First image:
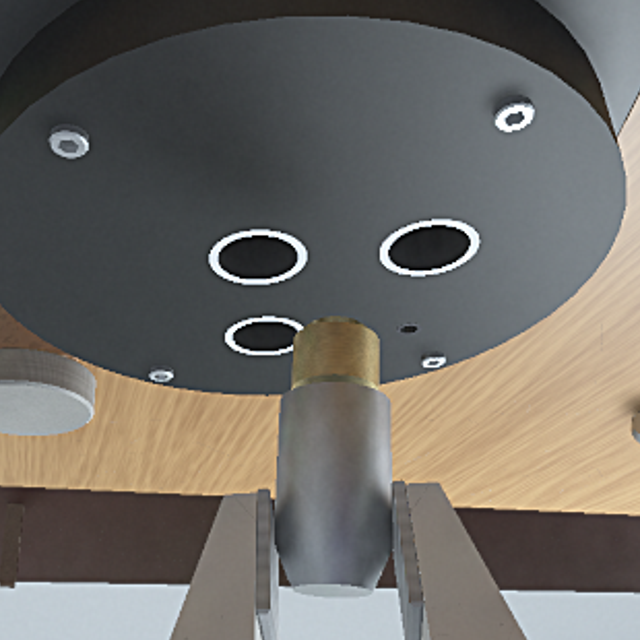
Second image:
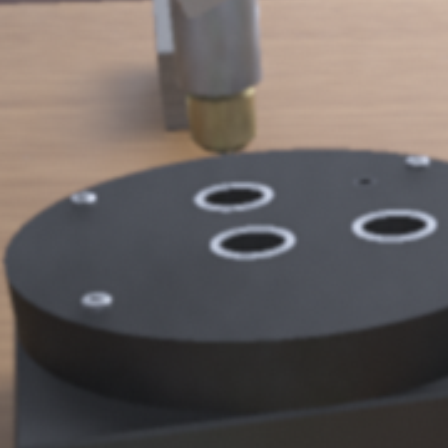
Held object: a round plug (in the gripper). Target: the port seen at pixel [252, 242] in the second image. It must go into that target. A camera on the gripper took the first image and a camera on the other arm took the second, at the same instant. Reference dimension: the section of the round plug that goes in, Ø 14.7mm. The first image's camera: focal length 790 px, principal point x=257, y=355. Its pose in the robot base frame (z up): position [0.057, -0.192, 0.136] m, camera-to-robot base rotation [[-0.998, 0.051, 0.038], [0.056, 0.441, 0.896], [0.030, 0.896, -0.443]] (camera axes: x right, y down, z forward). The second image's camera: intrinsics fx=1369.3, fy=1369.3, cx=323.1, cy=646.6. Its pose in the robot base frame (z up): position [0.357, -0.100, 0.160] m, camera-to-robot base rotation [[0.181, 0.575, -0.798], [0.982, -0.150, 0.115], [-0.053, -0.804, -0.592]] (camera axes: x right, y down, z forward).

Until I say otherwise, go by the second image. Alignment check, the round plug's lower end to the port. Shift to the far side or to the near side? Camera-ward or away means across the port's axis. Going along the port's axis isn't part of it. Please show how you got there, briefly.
The second image: leading end at x=224, y=144, port at x=252, y=242
The first image: leading end at x=335, y=330, port at x=258, y=258
Let g be the gap along the axis, d the offset away from the second image's camera, and s the offset to the right in the second image
s ≈ -4.3 mm
In the second image it looks 21.0 mm out along the axis: 0.94 g + 0.34 d = 21.0
In the first image it looks 13.2 mm across the axis (right is positive): 1.0 d - 0.07 s = 13.2
Solving: g = 17.7 mm, d = 12.9 mm
So: near side
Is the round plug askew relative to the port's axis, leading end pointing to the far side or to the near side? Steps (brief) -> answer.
If it were straight, the round plug would be seen about 74° from end-on
It's seen about 69° from end-on
Its rear end leans 74 - 69 = 5° to the near side, so its leading end points to the far side
So: far side
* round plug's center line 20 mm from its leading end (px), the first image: x=334, y=438
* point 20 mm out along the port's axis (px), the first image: x=261, y=353
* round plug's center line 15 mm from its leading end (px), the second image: x=219, y=75
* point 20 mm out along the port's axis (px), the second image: x=244, y=150
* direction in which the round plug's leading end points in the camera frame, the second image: [0.03, 0.75, 0.66]
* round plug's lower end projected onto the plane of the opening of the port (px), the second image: x=232, y=224
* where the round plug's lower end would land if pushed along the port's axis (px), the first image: x=328, y=245
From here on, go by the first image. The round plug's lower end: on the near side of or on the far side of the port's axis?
near side
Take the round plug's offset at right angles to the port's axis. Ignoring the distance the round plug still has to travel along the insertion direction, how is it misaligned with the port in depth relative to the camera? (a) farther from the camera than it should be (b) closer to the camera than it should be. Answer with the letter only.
b
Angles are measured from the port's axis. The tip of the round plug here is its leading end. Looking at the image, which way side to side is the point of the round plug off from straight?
Right
